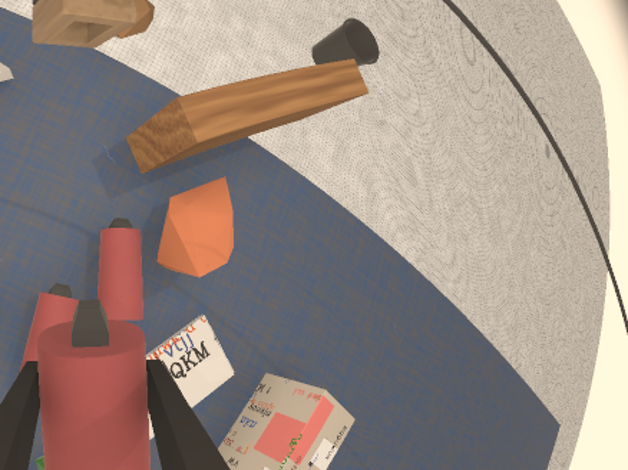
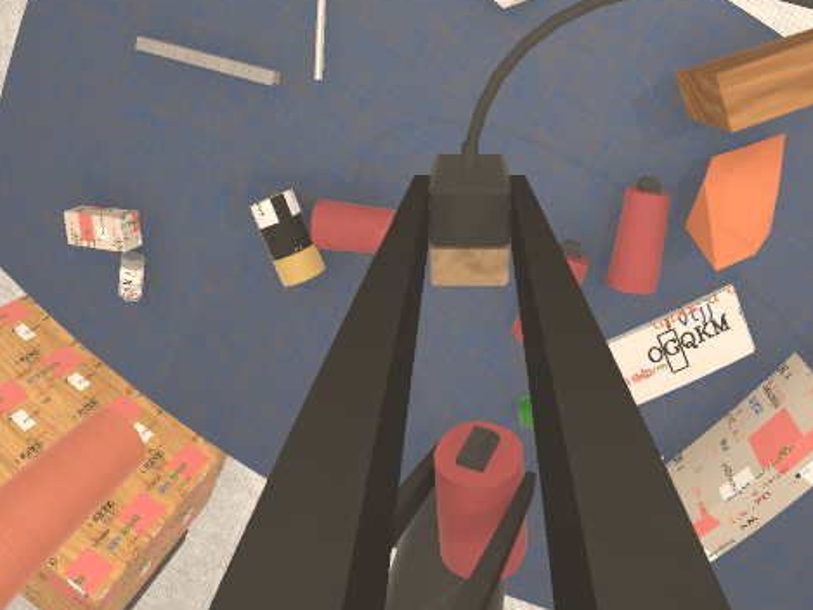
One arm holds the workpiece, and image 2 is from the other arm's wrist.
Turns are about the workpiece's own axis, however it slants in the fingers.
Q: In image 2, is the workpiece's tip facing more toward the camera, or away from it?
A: toward
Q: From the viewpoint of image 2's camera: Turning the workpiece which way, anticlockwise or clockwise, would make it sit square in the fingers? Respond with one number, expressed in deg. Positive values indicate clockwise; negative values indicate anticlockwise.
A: 0
